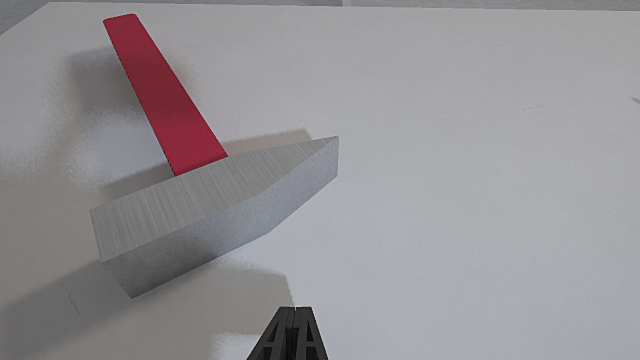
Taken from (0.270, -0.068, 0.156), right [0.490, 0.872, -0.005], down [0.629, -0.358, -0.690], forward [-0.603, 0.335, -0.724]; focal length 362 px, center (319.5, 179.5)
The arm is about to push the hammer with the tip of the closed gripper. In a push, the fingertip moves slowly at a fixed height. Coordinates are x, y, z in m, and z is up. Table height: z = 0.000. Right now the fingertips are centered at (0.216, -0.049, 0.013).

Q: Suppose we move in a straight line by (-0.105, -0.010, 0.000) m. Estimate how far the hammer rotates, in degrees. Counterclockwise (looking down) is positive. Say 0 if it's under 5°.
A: 0
